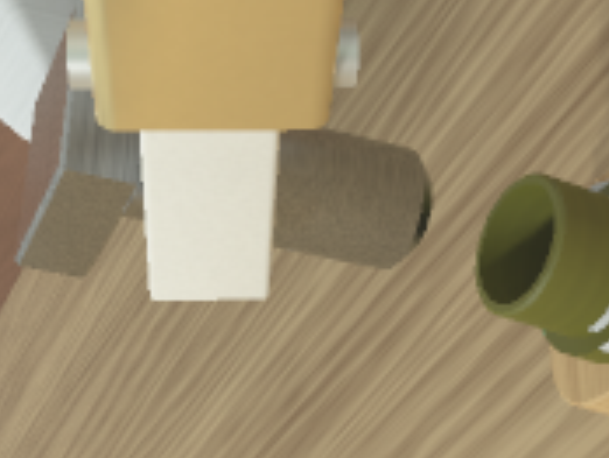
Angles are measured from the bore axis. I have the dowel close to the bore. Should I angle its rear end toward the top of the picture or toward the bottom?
Top

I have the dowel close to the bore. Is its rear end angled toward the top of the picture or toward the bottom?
Bottom

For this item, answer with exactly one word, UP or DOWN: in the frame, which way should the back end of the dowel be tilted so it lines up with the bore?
UP

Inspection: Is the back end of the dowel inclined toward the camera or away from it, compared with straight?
The back end is inclined 3° away from the camera.
